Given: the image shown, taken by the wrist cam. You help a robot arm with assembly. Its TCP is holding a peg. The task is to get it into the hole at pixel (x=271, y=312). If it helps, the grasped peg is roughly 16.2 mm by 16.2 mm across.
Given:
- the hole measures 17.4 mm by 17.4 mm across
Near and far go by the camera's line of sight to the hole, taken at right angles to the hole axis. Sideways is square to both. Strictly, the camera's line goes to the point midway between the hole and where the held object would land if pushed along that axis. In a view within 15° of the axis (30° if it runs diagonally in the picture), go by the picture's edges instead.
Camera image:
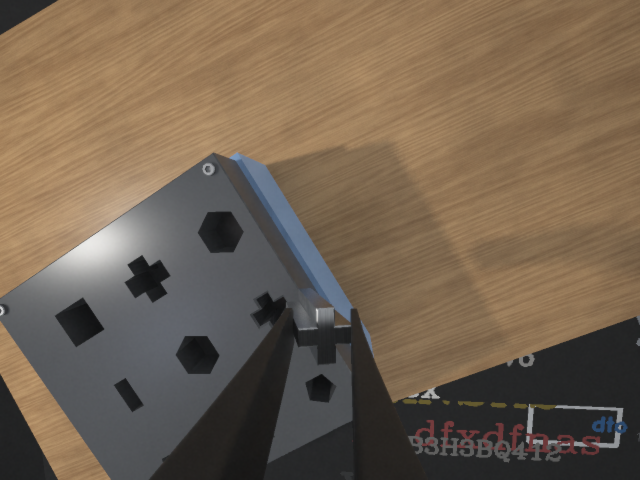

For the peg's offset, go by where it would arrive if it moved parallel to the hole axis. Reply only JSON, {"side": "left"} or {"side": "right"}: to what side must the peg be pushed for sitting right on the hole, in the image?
{"side": "left"}

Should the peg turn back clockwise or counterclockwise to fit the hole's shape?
counterclockwise

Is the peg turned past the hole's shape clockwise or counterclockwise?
clockwise

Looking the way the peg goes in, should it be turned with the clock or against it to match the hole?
Against it

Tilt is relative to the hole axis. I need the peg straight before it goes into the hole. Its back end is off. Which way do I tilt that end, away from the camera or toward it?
Away from the camera.

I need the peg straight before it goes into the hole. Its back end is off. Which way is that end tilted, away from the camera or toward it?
Toward the camera.

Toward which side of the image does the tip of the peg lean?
Left

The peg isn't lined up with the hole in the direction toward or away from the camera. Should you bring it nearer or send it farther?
Farther
